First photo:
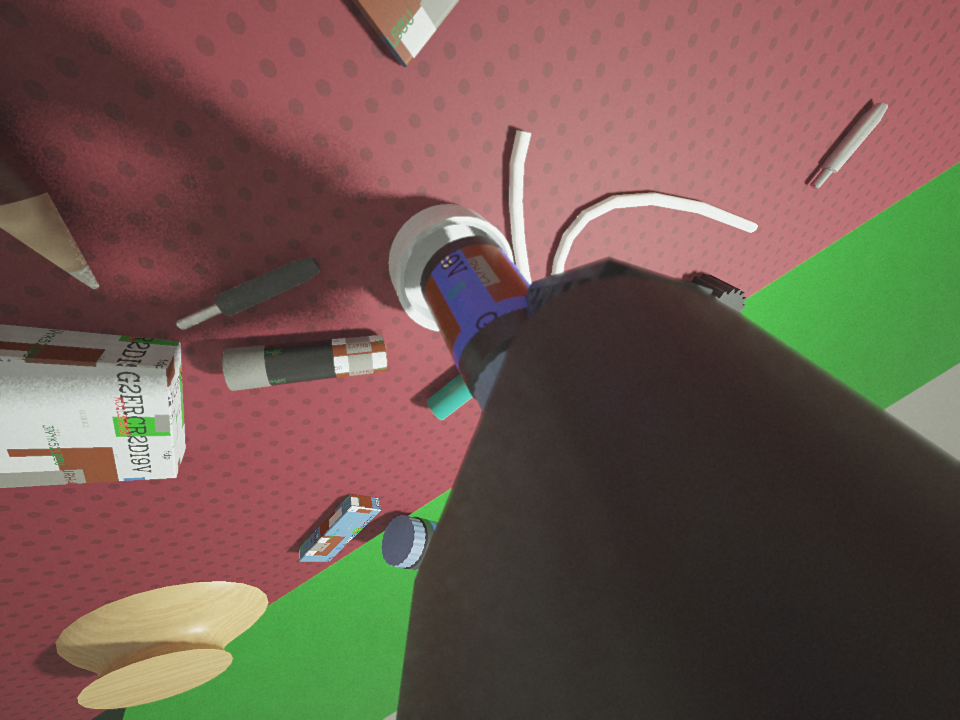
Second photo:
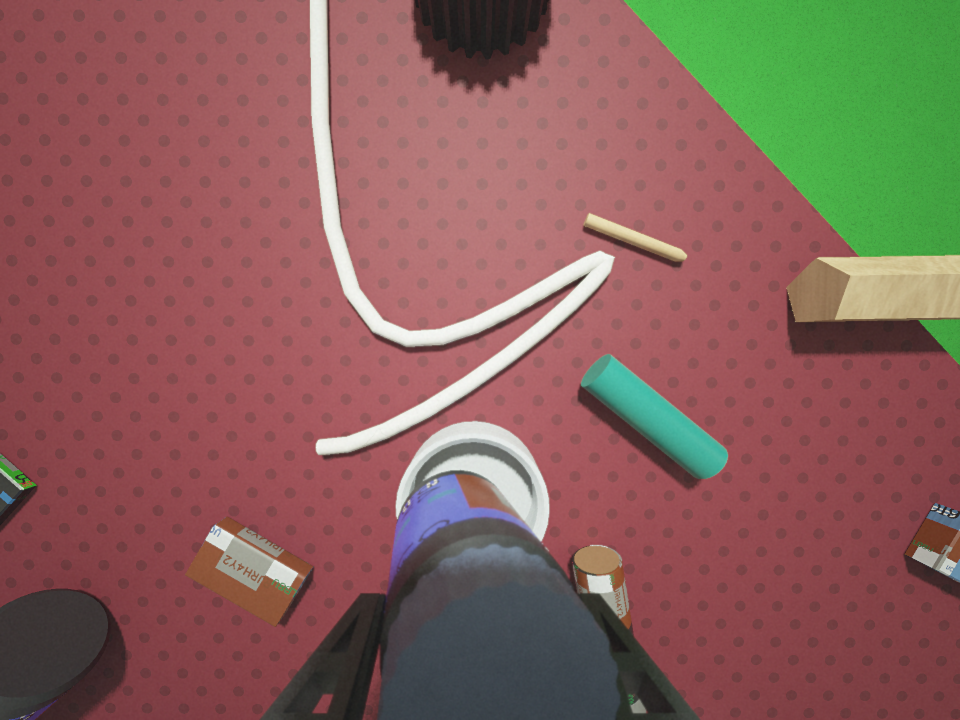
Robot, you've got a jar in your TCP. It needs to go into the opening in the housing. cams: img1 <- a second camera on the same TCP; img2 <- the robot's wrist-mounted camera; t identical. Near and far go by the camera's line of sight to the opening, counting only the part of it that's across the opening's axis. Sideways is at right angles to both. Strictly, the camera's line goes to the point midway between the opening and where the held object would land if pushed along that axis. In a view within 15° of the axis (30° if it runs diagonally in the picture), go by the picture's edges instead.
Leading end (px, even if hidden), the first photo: [462, 274]
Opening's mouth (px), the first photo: [458, 280]
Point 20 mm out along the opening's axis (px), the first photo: [473, 301]
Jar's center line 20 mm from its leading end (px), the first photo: [482, 306]
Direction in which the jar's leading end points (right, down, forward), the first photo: [-0.40, -0.73, 0.55]
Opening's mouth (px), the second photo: [472, 508]
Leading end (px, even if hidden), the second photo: [454, 526]
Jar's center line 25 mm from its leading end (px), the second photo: [465, 565]
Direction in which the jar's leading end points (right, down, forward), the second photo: [-0.18, 0.07, 0.98]
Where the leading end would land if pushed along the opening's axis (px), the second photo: [456, 514]
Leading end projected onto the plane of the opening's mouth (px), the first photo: [456, 266]
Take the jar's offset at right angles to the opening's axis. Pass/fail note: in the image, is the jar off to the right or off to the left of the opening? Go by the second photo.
Off to the left
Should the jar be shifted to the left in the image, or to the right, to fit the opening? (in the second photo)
It should be shifted to the right.
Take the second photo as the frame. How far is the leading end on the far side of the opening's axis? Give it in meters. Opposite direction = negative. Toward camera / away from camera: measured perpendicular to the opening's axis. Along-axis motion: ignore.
0.003
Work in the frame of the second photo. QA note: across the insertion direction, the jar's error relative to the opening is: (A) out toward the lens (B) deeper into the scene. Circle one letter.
B
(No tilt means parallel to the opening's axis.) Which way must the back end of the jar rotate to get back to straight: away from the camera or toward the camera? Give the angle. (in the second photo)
Away from the camera, 8°
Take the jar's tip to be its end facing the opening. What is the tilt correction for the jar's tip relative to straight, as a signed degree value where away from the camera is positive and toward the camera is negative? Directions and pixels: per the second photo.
-8°
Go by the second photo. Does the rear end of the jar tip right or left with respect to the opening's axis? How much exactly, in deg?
10 deg right
